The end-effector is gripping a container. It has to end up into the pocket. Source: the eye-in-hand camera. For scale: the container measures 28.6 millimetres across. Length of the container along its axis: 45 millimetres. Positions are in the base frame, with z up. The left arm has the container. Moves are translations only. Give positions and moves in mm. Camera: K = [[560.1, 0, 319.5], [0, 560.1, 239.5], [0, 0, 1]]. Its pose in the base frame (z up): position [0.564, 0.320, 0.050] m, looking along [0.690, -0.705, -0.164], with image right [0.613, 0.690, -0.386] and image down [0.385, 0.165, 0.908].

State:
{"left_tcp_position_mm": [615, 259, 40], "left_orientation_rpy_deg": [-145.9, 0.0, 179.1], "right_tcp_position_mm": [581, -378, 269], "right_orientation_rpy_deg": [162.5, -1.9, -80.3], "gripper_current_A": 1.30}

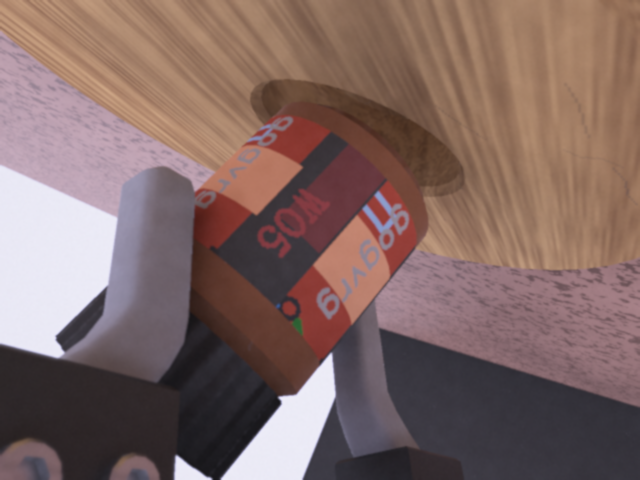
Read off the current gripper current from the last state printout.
1.30 A
